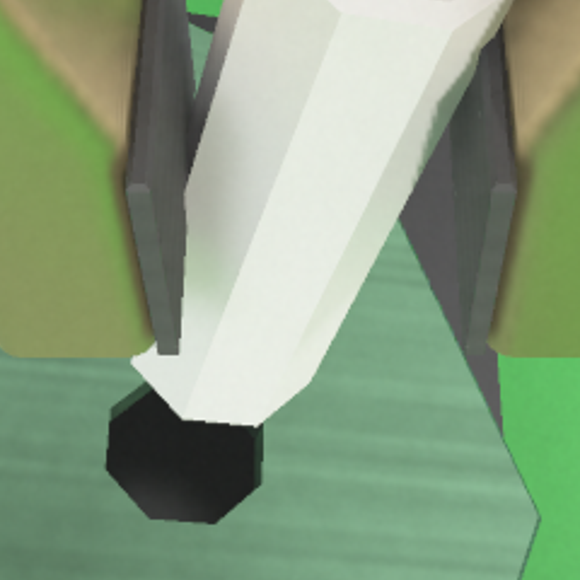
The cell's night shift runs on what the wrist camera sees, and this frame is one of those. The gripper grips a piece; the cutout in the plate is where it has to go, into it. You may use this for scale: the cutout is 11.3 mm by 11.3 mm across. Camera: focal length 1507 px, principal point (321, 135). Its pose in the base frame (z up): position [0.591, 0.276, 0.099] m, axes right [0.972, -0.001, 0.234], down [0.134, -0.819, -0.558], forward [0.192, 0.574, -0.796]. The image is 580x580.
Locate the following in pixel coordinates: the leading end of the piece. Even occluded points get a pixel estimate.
(220, 345)

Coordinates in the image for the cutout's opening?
(186, 445)

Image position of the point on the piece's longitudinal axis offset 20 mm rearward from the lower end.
(290, 173)

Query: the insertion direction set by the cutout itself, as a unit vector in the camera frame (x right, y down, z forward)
[-0.23, 0.56, 0.80]

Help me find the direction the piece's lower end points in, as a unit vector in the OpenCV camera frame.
[-0.23, 0.56, 0.80]

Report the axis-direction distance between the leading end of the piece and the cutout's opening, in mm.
17

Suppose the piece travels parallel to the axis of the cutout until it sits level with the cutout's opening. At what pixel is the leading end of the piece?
(177, 451)

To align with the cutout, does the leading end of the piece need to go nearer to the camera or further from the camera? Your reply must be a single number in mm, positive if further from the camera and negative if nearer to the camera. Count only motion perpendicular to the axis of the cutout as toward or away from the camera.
1

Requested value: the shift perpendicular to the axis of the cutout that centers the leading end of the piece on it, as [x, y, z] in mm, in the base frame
[0.6, 0.5, 0.0]

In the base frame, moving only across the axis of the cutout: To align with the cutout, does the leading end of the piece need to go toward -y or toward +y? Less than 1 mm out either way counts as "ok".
ok

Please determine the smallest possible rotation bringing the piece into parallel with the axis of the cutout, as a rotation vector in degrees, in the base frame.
[0, 0, 0]

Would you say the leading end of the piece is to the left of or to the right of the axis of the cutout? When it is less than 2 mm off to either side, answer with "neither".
neither

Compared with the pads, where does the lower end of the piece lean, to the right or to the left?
Left

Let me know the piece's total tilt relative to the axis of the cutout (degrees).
0
